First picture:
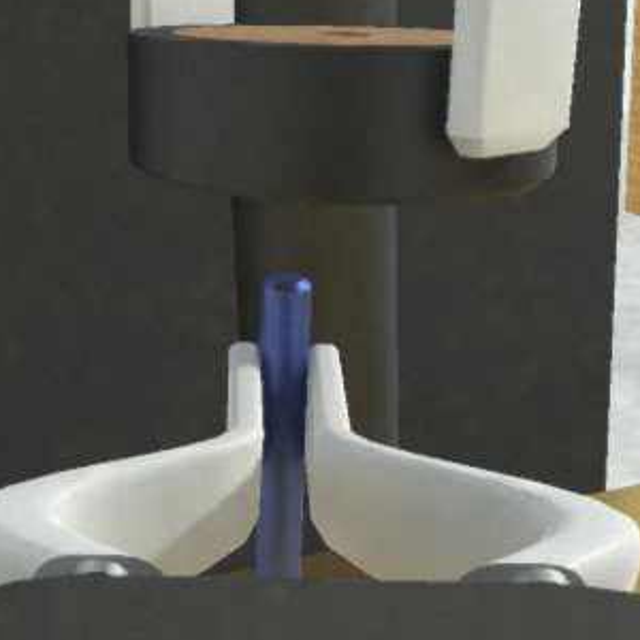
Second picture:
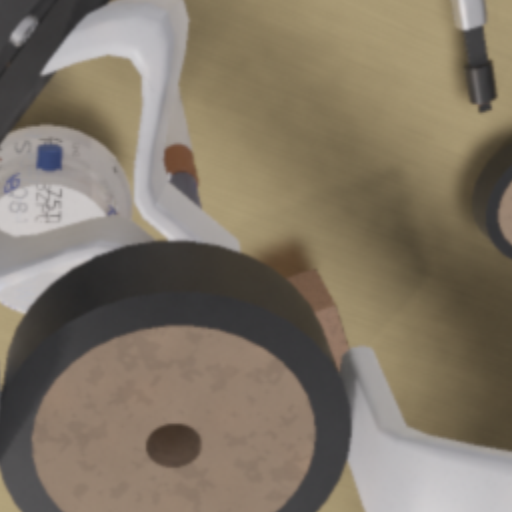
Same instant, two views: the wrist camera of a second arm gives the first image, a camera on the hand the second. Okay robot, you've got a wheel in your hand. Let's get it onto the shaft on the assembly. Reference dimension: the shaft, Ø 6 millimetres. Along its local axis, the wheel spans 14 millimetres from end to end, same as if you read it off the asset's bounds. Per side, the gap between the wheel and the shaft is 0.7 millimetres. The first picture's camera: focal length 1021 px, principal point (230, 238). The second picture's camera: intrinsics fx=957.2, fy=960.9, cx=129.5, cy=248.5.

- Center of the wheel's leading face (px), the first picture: (336, 162)
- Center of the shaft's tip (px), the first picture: (286, 277)
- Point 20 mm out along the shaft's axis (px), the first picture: (291, 109)
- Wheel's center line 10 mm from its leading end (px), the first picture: (340, 71)
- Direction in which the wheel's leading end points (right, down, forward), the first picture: [-0.02, 0.97, 0.25]
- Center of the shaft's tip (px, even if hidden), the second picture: (205, 319)
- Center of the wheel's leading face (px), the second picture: (167, 381)
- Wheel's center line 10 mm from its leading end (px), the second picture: (172, 426)
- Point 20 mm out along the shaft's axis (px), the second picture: (219, 398)
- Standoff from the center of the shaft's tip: 14.9 mm
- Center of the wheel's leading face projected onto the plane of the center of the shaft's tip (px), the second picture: (161, 324)
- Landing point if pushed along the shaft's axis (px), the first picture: (331, 290)
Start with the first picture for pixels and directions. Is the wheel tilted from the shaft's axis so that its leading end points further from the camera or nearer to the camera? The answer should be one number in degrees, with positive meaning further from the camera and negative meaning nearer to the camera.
0
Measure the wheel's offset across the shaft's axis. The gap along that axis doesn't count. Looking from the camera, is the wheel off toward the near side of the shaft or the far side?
Near side
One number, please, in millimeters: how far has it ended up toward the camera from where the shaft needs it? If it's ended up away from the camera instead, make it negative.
+4.4 mm
